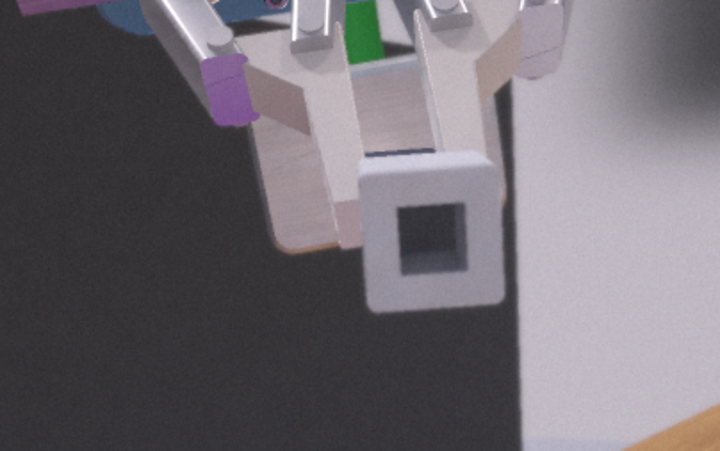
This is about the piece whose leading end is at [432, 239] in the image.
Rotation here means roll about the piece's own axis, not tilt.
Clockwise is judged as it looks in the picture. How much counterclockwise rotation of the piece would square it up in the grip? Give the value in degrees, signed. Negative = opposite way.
5

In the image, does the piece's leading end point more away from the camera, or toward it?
toward

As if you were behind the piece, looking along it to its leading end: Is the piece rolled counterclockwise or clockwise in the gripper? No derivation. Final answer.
counterclockwise

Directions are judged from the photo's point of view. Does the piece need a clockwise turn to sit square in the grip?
no

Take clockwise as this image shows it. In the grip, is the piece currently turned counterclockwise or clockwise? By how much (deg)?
5 degrees clockwise
